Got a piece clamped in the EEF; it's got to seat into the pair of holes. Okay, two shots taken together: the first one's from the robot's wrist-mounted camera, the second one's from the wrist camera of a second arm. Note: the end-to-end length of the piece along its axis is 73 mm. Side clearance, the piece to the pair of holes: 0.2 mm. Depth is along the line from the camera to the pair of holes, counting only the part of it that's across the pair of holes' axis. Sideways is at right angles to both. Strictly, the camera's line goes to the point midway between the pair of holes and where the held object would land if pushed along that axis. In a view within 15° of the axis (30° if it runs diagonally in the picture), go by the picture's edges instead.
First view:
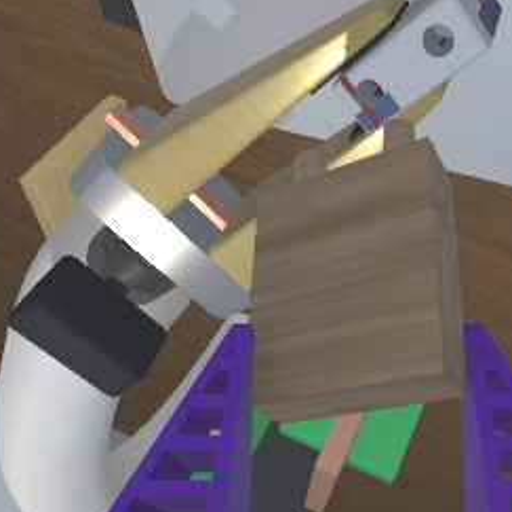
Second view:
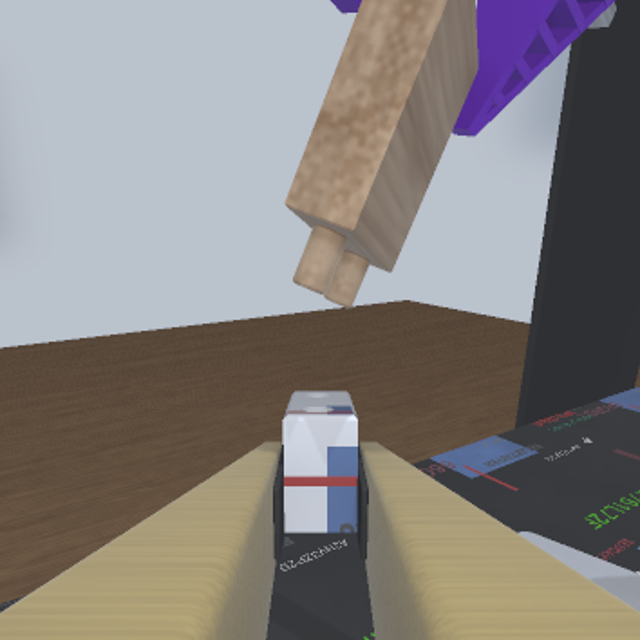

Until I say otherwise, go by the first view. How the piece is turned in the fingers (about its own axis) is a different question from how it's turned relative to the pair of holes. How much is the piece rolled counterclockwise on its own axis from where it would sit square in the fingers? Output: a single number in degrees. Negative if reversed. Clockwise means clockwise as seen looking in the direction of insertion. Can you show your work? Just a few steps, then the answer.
Across its leading end, its midline runs from (299, 163) to (412, 122)
Square in the fingers, that would run from (290, 143) to (416, 143)
So it's rolled about 26° counterclockwise
Answer: 26
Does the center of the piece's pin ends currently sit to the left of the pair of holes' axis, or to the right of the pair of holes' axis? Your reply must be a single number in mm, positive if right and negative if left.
-2.4
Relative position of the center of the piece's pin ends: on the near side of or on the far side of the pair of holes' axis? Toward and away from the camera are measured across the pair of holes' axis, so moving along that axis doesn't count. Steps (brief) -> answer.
The first view: leading end at (353, 143), pair of holes at (402, 68)
The second view: leading end at (323, 296), pair of holes at (317, 401)
Let g be the gap along the axis, d the offset away from the first view's camera, and s the offset to the right in the first view
s ≈ -2.4 mm
In the first view it looks 22.0 mm out along the axis: 0.45 g + 0.9 d + 0.01 s = 22.0
In the second view it looks 27.1 mm out along the axis: 0.99 g - 0.14 d + 0.06 s = 27.1
Solving: g = 28.9 mm, d = 10.0 mm
Answer: far side
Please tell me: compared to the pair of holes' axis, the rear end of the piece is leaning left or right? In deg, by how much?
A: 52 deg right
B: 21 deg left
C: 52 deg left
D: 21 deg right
D
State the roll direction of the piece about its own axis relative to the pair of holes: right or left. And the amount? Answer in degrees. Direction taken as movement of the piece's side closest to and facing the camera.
right, 18 deg
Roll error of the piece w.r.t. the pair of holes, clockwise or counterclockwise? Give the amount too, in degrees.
clockwise, 18 deg
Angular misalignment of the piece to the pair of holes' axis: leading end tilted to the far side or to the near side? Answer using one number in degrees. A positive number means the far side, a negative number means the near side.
-9
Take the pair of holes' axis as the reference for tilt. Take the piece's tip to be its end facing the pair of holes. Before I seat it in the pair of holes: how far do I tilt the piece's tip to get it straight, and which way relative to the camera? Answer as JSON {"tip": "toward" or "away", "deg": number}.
{"tip": "away", "deg": 9}
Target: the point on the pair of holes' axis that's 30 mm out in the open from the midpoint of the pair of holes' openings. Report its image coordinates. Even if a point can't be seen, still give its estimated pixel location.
(376, 119)
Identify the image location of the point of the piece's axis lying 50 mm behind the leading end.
(352, 308)
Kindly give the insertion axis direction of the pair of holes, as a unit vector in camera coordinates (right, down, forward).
[0.27, -0.72, 0.64]
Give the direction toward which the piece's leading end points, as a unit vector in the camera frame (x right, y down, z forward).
[0.00, -0.91, 0.42]
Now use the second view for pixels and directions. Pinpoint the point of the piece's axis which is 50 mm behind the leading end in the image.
(403, 102)
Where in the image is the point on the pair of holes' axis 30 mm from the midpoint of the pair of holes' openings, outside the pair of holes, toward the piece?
(316, 294)
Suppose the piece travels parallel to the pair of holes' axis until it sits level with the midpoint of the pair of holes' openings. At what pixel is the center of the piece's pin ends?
(323, 407)
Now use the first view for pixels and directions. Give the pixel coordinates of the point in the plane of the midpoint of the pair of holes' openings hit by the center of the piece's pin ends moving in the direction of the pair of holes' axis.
(379, 93)
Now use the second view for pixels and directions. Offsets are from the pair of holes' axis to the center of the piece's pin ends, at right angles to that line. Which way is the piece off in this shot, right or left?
It's off to the right.
